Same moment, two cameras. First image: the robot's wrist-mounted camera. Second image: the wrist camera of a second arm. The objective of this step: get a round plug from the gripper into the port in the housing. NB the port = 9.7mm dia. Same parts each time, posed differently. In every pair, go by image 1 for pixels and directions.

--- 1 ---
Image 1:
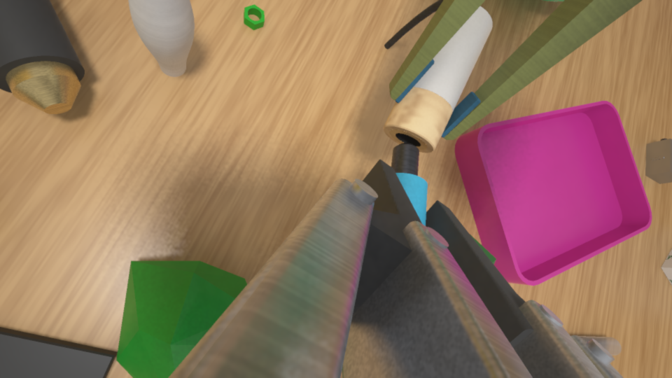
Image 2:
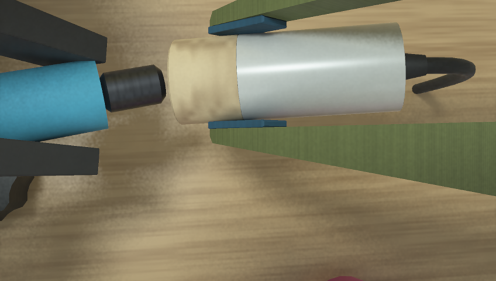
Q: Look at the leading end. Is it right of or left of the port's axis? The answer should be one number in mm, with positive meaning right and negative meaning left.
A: 1
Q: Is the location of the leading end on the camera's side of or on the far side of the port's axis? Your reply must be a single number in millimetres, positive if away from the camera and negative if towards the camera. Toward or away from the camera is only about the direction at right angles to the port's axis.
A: -1
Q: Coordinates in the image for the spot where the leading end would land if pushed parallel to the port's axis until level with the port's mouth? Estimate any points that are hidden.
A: [410, 139]
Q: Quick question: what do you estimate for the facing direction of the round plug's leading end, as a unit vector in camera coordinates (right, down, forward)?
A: [0.16, -0.90, 0.40]

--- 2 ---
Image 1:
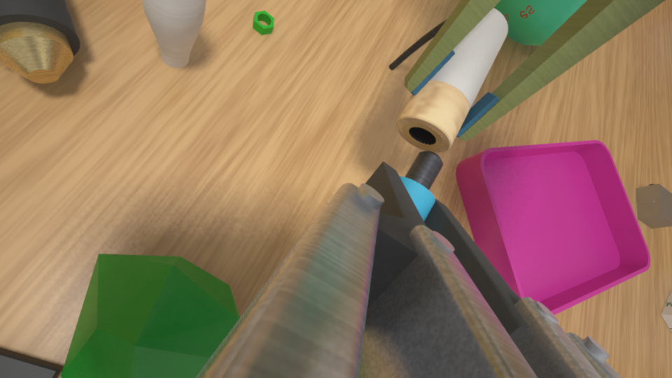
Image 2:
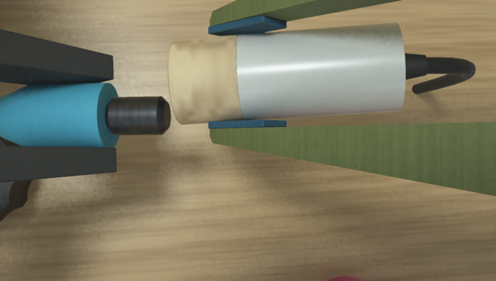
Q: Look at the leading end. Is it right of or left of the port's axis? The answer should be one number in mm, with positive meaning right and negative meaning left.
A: 6
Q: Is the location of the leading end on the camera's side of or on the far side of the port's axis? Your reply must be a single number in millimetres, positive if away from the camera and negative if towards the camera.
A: 4
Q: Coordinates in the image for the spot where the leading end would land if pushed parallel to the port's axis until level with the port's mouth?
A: [436, 149]
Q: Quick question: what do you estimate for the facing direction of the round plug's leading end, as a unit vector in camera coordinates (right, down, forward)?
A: [0.53, -0.81, 0.25]

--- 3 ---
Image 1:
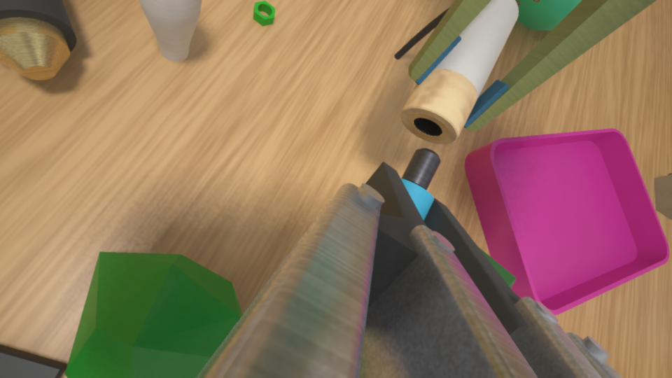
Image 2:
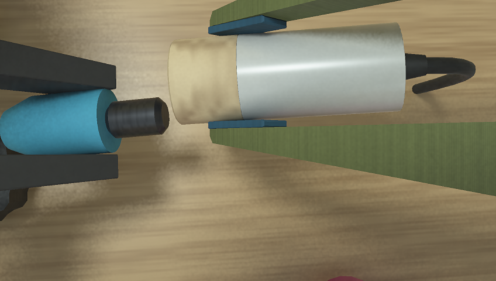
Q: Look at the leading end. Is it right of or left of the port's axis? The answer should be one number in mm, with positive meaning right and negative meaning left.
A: 4
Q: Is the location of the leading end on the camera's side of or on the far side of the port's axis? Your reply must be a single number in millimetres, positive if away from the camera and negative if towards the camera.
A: 7
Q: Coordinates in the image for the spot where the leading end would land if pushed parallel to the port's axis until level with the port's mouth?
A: [435, 142]
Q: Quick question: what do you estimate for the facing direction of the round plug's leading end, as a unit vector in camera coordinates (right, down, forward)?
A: [0.48, -0.86, 0.17]

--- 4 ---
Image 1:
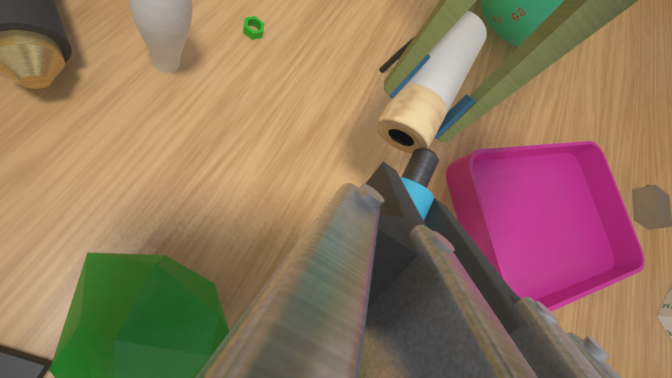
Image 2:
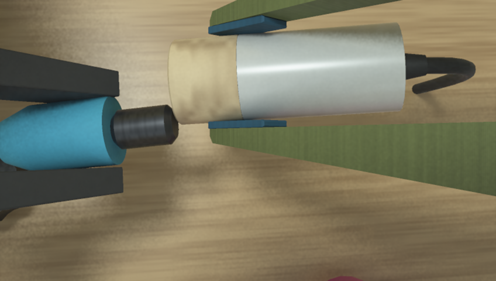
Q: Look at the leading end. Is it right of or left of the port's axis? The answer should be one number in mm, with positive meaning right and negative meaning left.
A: 10
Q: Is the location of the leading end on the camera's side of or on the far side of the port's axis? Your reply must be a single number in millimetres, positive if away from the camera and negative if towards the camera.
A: 1
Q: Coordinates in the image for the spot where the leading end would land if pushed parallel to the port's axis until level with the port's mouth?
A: [428, 152]
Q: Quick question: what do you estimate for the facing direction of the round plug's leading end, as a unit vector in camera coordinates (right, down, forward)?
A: [0.46, -0.86, 0.23]

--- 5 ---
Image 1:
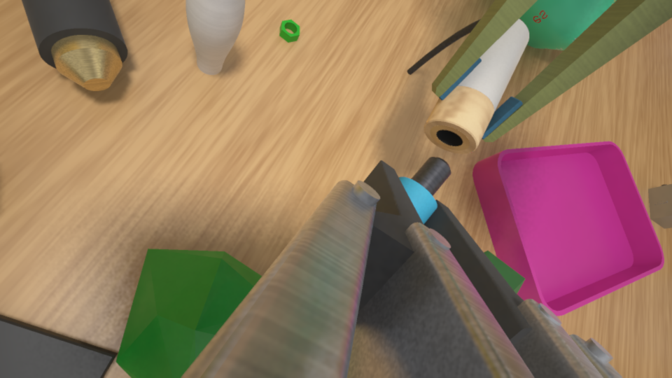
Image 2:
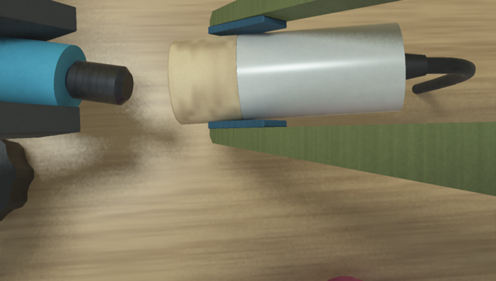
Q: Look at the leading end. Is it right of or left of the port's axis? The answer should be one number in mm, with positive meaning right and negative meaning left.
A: 2
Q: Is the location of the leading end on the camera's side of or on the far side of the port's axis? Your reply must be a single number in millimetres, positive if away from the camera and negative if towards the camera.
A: -2
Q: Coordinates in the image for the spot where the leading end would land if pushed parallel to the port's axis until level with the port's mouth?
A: [455, 137]
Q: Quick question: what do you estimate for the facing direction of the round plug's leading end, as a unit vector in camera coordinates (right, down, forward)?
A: [0.66, -0.71, 0.23]
